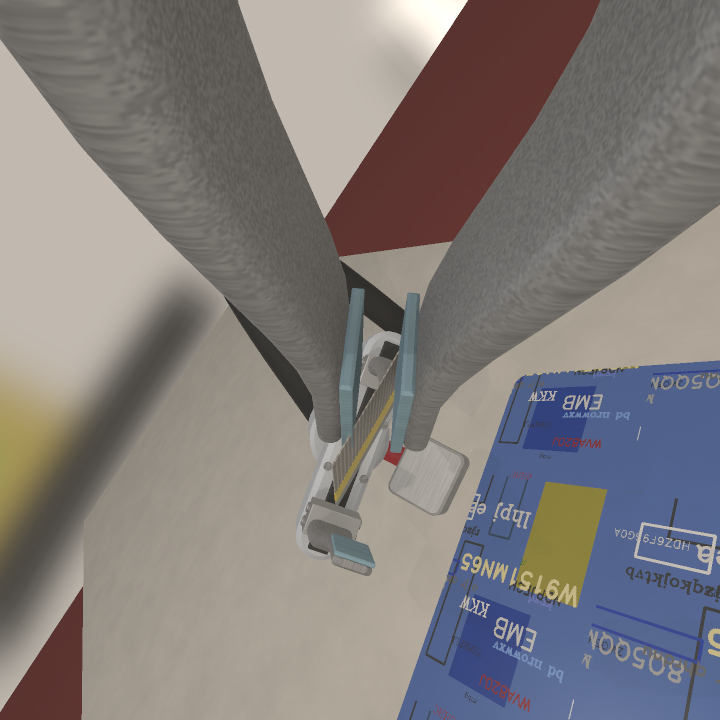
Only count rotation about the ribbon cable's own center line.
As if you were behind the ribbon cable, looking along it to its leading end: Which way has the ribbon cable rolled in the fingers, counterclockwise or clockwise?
clockwise
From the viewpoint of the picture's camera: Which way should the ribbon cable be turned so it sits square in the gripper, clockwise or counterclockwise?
counterclockwise
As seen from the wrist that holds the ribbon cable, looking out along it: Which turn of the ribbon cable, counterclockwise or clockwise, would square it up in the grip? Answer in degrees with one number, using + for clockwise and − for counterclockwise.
-22.7
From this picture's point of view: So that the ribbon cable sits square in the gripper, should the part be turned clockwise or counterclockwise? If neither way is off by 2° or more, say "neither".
counterclockwise
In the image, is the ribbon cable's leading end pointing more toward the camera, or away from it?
away
